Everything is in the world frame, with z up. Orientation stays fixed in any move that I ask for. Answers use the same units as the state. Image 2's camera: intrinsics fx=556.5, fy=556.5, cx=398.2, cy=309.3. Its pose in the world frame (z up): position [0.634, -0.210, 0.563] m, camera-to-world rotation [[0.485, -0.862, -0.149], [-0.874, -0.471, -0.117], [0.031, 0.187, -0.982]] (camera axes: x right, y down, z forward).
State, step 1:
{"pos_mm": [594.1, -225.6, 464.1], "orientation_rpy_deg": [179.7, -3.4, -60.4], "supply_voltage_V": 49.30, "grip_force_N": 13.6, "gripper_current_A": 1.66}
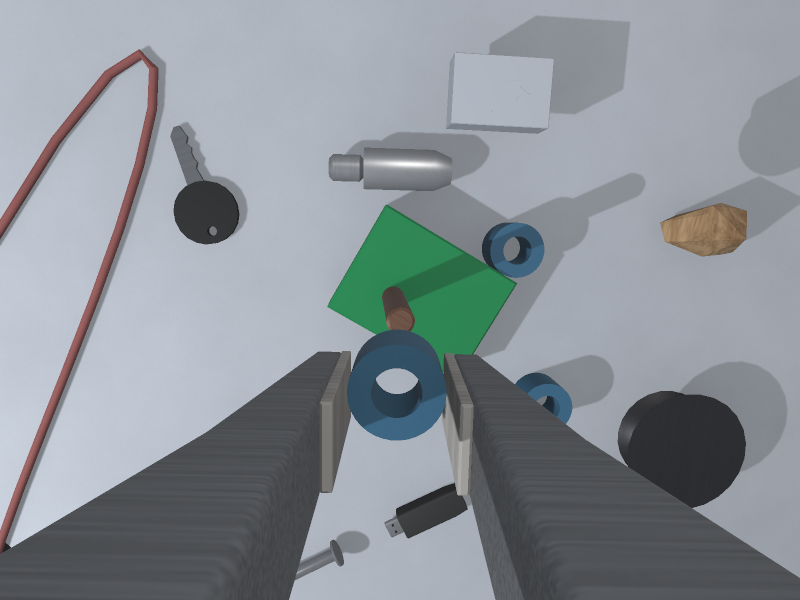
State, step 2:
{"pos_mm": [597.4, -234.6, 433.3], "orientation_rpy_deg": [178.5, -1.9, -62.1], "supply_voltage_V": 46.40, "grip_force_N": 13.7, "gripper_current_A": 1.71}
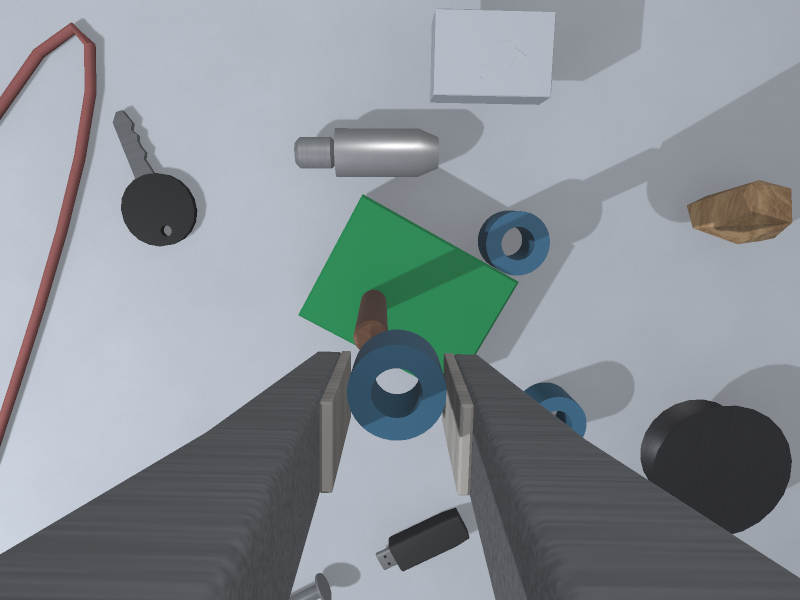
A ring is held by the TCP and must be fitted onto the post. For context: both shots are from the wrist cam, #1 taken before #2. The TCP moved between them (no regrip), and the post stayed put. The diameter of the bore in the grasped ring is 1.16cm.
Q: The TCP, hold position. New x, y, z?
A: [597.4, -234.6, 433.3]
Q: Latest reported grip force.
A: 13.7 N
